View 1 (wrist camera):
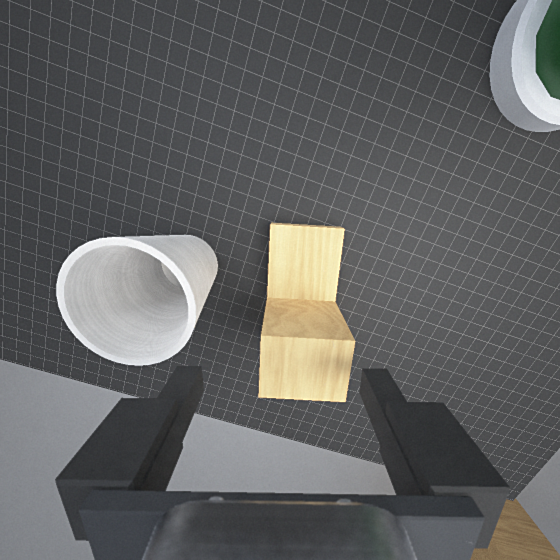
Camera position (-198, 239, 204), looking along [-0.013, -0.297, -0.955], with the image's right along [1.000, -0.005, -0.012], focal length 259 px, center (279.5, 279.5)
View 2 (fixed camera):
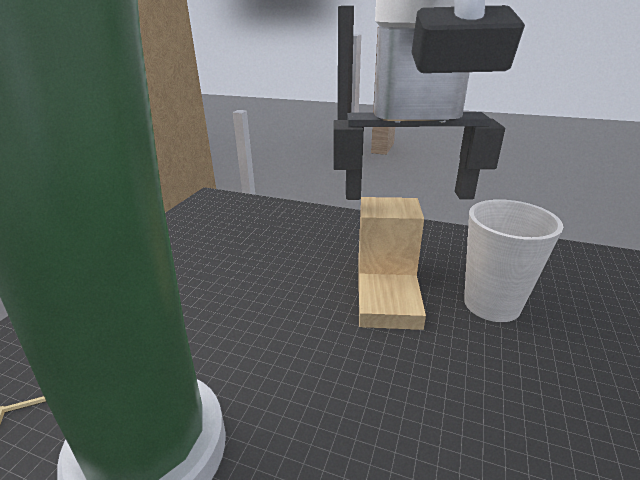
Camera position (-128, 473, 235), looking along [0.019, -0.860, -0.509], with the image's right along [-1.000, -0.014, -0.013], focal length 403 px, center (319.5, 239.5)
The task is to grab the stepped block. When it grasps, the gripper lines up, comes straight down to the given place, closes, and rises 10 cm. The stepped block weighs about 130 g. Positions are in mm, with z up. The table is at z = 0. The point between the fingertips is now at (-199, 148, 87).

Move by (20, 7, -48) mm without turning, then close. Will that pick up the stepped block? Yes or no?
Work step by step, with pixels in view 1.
Open fingertips: (251, 323) and (370, 325)
Their height above the table: 39 mm
Way in: clear.
The fingers overlap it by 35 mm from their tips.
Width at the pads: 53 mm
Once gripped, the pads press on it head-on.
Weight: about 130 g
Center of mass: (301, 320), 1 mm horizontally from the middle of where it's gripped
The pads can hold that.
Answer: Yes
